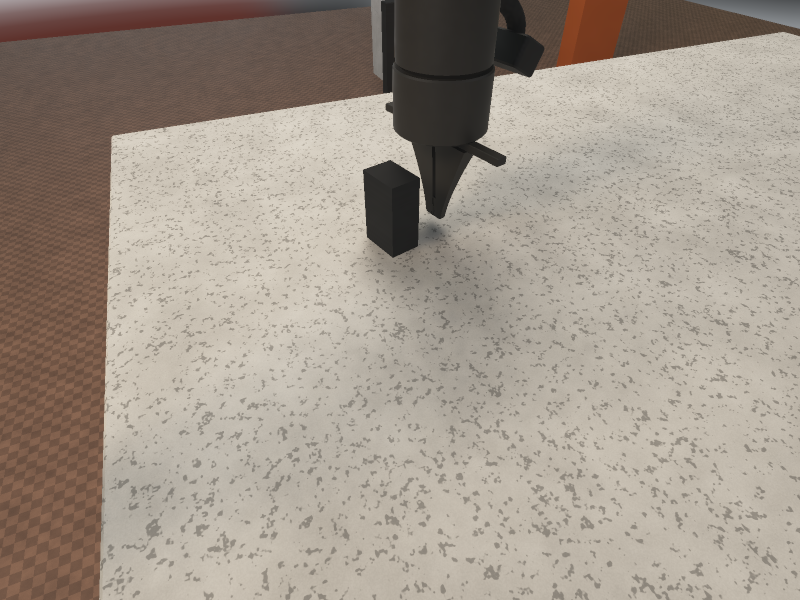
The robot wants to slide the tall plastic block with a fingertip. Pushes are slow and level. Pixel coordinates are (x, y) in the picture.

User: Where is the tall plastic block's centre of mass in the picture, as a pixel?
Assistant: (391, 209)
